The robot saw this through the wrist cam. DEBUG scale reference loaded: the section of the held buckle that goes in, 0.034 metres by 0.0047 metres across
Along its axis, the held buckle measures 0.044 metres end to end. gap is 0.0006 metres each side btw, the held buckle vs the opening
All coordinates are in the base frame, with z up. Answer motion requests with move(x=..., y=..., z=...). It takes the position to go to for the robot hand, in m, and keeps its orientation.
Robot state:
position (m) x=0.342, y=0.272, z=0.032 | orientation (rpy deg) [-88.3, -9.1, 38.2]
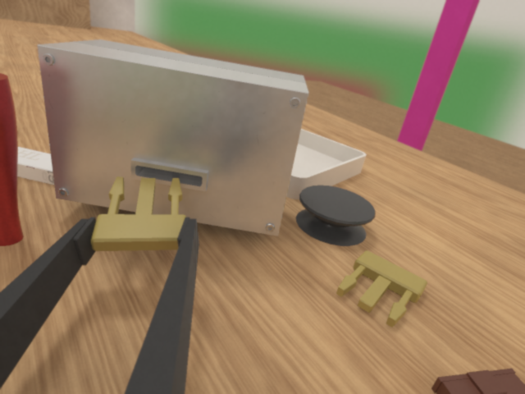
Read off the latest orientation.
[-88.3, -9.1, 38.2]
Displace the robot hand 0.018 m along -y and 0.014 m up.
move(x=0.342, y=0.254, z=0.046)
